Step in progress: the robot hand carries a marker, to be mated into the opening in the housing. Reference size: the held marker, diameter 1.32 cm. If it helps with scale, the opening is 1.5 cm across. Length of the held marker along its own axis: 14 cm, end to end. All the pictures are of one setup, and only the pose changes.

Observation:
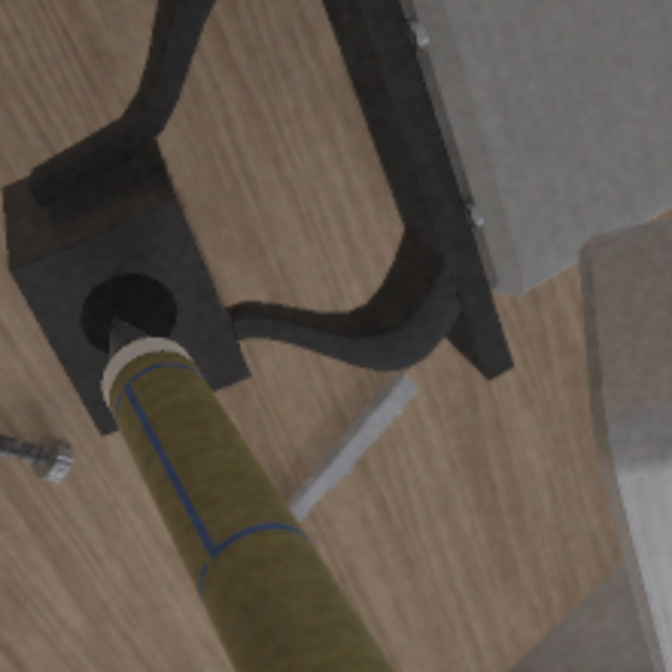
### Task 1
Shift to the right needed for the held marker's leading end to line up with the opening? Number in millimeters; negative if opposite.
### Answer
2.2
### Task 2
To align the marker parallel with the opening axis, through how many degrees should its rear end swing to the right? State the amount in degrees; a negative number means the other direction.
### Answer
-8
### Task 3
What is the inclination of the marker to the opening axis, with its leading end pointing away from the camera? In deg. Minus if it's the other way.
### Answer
6
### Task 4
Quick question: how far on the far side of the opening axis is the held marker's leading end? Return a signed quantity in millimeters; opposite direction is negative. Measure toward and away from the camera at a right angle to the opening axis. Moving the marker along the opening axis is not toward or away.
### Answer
0.2
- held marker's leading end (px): (115, 321)

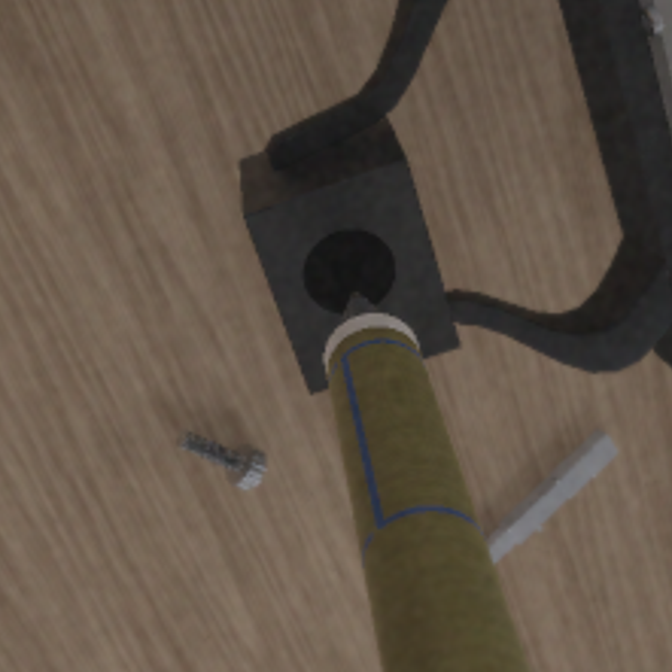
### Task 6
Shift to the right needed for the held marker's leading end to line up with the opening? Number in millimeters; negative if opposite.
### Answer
0.0
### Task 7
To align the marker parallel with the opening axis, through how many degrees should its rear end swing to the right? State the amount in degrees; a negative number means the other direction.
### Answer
0
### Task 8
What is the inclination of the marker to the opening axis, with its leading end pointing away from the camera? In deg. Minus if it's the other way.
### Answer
0
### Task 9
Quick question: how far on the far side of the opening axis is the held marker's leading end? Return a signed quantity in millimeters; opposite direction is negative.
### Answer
0.0
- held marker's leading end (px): (355, 295)

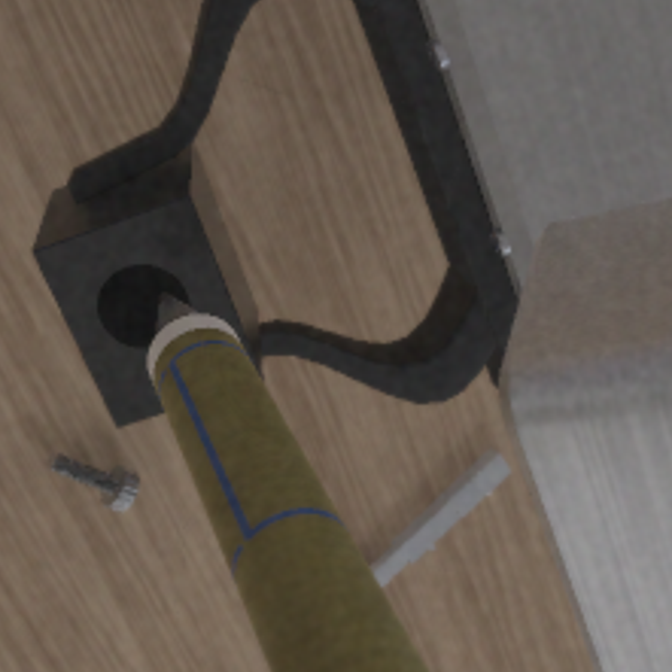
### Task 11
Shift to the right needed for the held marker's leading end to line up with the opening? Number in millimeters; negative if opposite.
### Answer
-3.1
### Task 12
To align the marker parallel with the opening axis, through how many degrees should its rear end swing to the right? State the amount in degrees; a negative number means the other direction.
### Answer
-14
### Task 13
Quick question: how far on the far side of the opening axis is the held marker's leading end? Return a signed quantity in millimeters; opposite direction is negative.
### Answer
-5.8
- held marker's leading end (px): (164, 295)

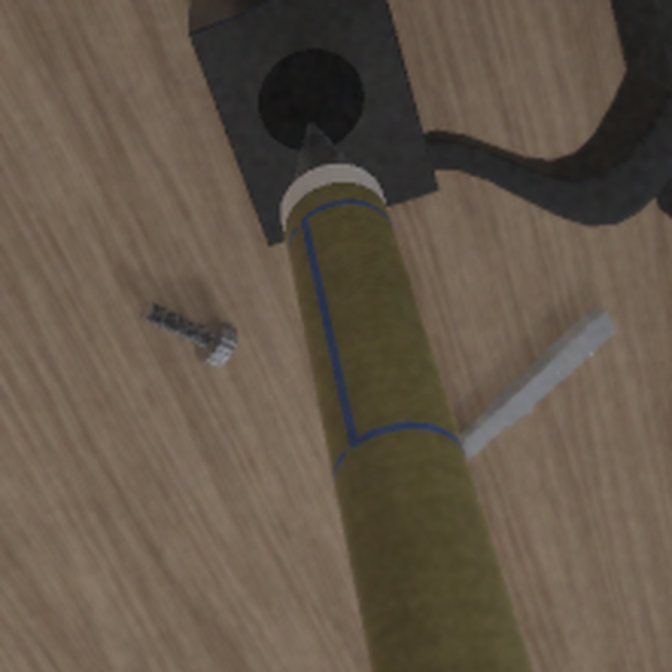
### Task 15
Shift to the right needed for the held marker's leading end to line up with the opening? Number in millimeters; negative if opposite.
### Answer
0.7
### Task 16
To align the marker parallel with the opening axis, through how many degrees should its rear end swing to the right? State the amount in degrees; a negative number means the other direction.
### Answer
-2
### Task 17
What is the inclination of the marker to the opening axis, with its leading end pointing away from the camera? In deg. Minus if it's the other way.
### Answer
-9
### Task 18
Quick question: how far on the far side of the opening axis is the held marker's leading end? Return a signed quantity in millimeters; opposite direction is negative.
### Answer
2.2
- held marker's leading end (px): (311, 127)

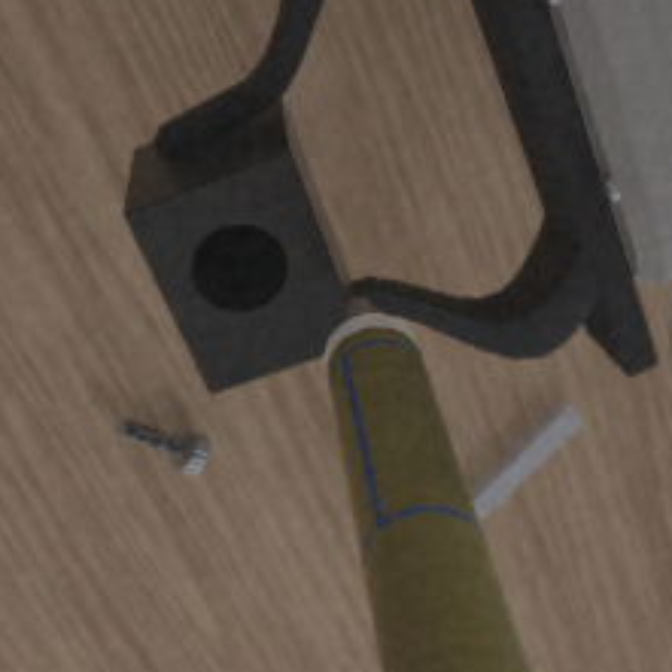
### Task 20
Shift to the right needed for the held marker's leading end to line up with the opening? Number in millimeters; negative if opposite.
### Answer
-17.1
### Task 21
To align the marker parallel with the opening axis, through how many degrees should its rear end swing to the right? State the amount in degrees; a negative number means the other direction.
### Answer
-1
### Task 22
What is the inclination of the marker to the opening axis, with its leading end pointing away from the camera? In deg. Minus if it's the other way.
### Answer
2
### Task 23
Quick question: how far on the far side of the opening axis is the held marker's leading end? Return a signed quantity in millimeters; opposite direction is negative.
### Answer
6.9
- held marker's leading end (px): (355, 295)

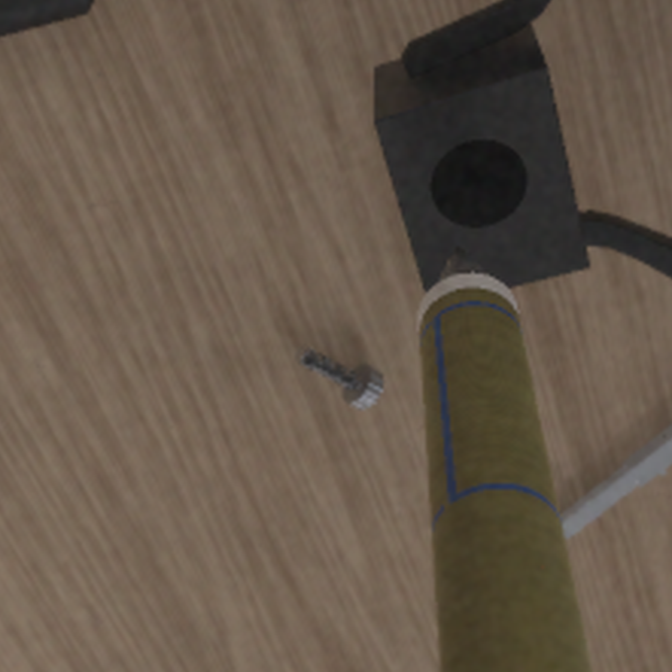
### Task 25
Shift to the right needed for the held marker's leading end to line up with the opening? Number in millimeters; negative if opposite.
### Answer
4.4
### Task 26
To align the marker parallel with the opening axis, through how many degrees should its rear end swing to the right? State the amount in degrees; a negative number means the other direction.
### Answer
0
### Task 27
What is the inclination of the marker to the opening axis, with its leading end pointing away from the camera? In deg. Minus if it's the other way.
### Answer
-1
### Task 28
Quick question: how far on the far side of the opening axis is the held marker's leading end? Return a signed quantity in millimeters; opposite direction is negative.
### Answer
3.1
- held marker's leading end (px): (458, 249)

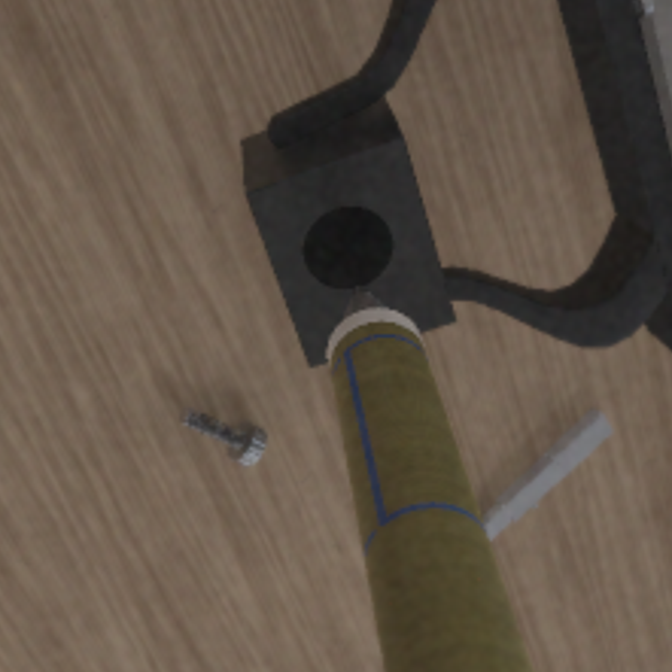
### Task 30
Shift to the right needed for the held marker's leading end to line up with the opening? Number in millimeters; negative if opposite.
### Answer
0.0
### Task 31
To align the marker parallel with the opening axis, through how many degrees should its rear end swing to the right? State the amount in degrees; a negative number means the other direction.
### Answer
0
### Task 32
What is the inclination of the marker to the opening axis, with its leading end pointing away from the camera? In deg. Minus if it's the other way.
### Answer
0
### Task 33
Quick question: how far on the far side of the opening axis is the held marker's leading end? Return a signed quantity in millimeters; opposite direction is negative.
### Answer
0.1
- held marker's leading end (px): (358, 289)
